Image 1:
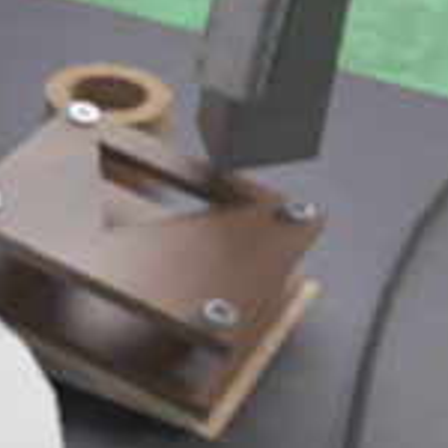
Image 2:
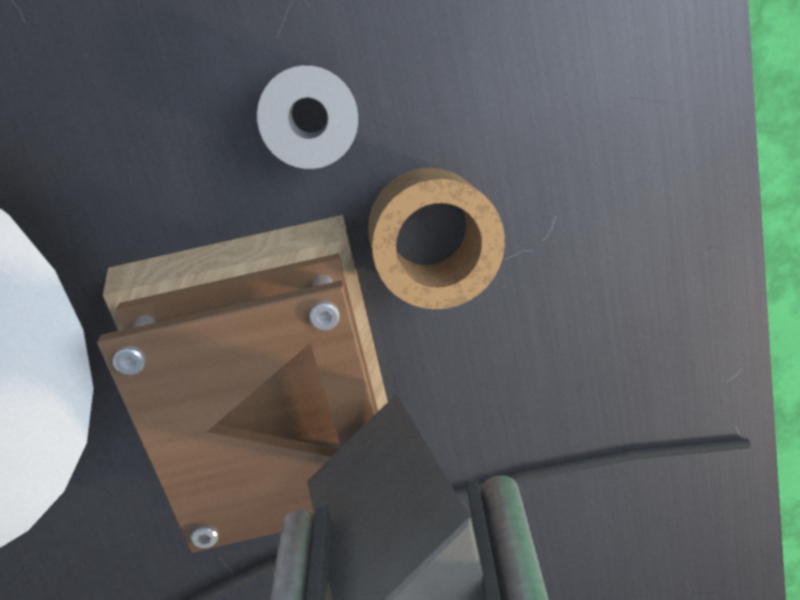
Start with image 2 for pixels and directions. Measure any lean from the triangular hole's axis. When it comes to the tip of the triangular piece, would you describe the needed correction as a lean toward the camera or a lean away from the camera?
Toward
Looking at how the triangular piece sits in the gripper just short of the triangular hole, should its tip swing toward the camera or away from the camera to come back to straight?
Its tip should swing 10° toward the camera.
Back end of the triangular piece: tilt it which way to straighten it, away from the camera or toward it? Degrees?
Away from the camera, 10°
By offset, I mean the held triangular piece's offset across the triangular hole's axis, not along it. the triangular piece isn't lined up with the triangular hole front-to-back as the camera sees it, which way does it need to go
forward, toward the camera
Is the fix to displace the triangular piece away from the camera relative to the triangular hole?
No
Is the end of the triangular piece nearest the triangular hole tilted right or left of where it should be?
left
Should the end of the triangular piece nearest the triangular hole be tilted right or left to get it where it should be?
right
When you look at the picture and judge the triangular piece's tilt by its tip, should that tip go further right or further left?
The tip should go further right.
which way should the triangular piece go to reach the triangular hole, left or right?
left
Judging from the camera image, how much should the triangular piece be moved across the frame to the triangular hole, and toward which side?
20 mm toward the left
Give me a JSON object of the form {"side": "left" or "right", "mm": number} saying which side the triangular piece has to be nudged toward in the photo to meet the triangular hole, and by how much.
{"side": "left", "mm": 20}
